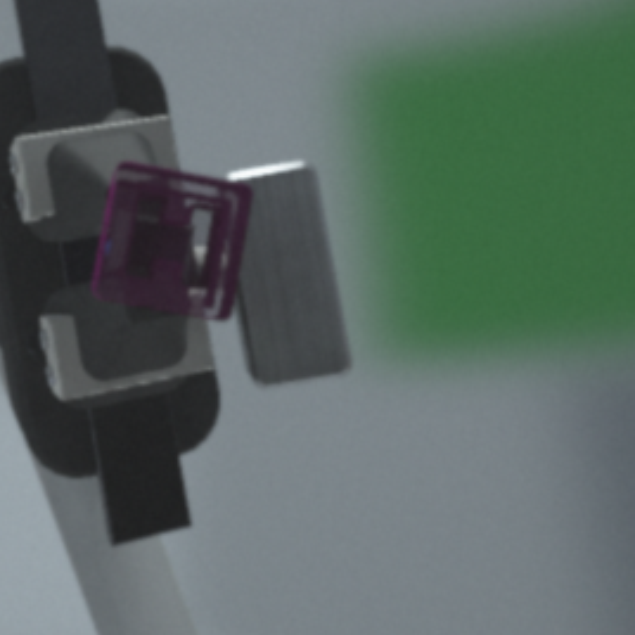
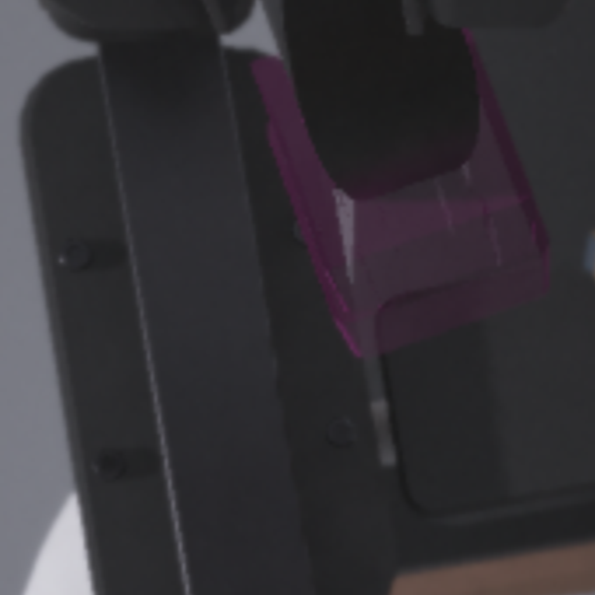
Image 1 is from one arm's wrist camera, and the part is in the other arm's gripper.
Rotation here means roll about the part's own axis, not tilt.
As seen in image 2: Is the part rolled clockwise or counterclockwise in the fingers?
Counterclockwise
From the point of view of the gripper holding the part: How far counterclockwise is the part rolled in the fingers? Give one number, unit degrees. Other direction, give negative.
20.6
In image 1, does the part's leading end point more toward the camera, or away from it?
Toward
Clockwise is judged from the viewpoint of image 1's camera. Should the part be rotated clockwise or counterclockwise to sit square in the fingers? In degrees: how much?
Counterclockwise, 20.6°
